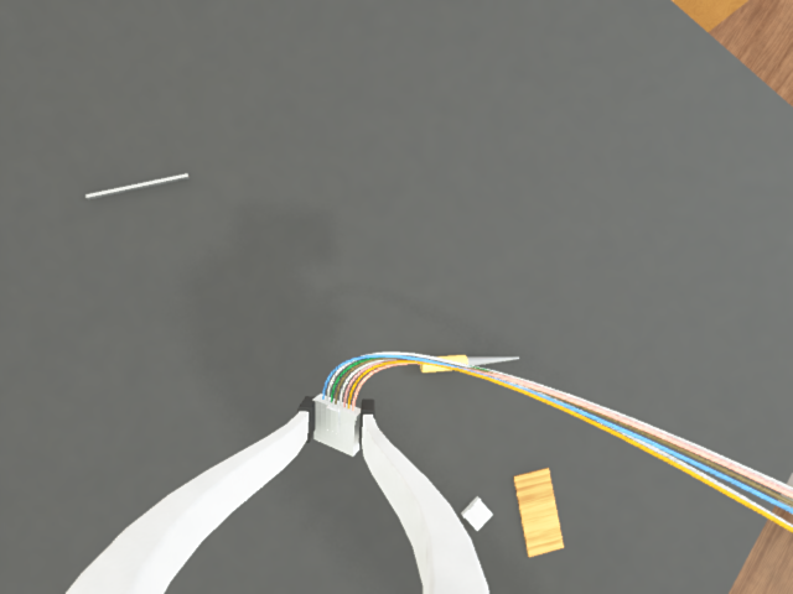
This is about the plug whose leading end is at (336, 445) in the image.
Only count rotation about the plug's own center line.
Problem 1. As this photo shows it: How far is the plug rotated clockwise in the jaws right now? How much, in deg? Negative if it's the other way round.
29.4
